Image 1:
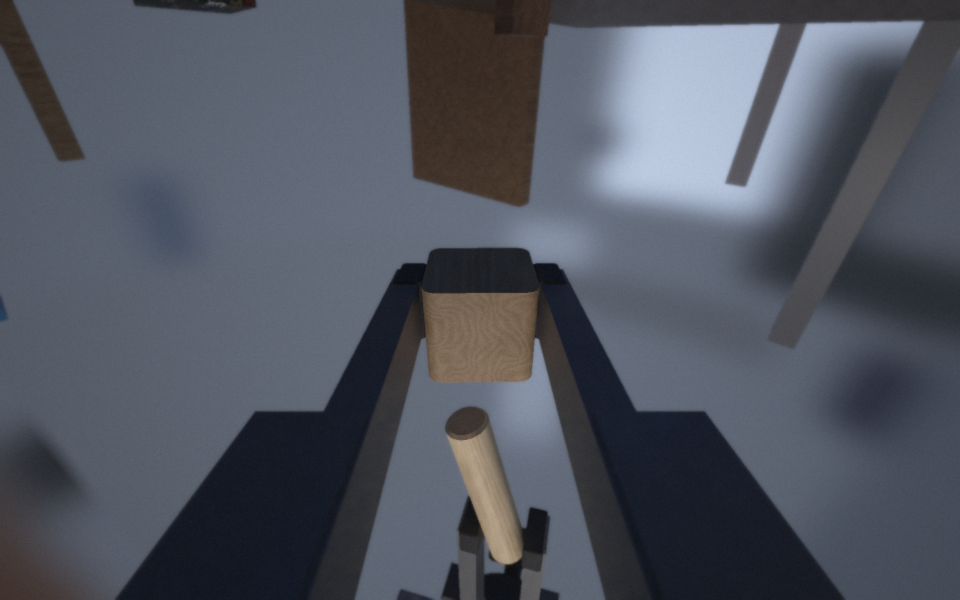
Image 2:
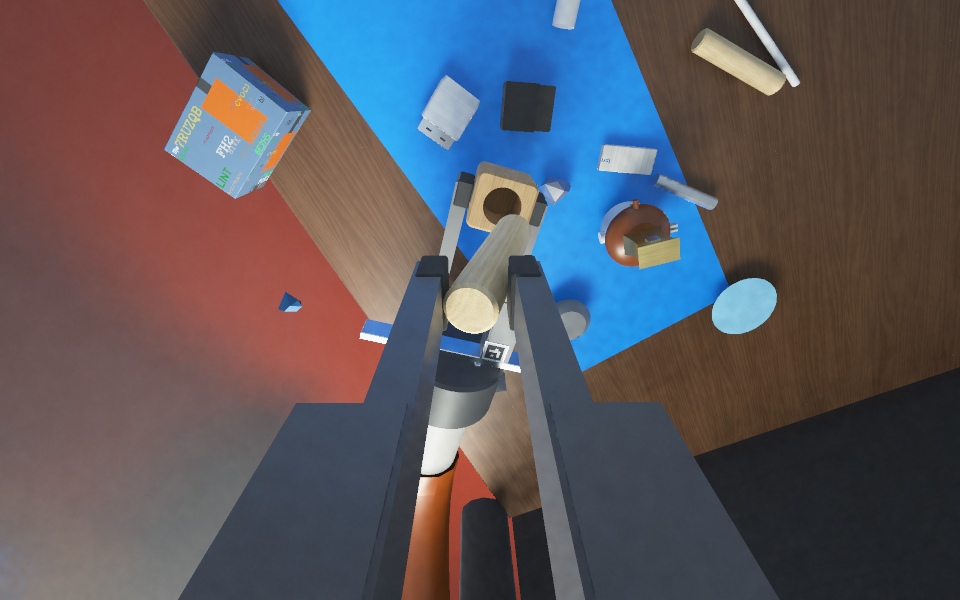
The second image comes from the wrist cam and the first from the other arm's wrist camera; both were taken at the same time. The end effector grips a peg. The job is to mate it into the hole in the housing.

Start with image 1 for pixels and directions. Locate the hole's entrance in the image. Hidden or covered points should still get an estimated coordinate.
x=479, y=354
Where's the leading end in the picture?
x=466, y=420
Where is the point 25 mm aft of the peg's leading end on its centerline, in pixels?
x=481, y=465
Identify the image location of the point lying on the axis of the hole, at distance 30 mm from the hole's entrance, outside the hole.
x=479, y=415
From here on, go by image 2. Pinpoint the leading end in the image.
x=513, y=231
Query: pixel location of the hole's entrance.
x=502, y=207
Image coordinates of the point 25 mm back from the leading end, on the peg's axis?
x=504, y=249
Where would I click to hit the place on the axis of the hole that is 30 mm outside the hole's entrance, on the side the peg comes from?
x=505, y=222
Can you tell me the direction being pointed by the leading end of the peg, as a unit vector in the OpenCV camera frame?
[0.24, -0.44, 0.87]
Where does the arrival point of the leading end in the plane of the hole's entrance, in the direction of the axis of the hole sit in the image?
x=509, y=216
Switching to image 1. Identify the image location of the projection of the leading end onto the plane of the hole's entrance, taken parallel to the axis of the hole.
x=464, y=361
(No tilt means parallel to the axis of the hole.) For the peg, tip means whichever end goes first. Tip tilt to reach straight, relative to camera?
3.9° toward the camera.
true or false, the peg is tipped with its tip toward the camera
false
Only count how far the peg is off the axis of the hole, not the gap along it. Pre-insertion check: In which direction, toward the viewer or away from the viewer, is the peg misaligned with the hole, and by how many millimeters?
Toward the viewer, 3.5 mm
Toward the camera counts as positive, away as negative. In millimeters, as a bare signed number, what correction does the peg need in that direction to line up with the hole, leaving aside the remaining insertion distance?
-3.5
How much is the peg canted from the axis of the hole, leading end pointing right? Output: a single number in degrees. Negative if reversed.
-13.3
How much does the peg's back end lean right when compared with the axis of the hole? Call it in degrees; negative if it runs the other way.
+13.3
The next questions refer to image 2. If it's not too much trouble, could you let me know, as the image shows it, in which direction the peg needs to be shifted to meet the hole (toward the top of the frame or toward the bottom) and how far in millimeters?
Toward the top of the frame, 4.8 mm
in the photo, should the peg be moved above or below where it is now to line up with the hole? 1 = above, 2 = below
1
